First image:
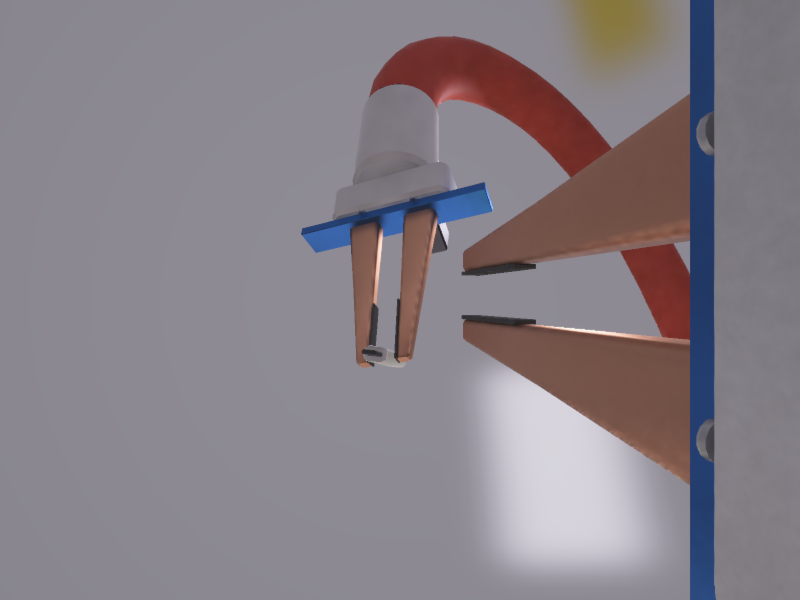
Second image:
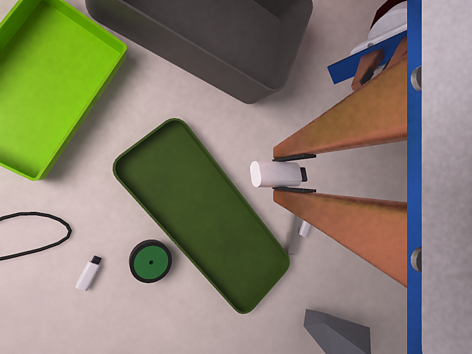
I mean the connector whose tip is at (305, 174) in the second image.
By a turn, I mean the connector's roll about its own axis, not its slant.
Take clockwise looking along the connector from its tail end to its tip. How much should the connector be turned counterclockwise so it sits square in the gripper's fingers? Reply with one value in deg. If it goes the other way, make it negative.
-14

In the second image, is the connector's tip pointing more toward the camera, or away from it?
Away

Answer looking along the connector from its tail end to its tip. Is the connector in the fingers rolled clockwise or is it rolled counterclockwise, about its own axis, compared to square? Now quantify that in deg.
Counterclockwise, 14°
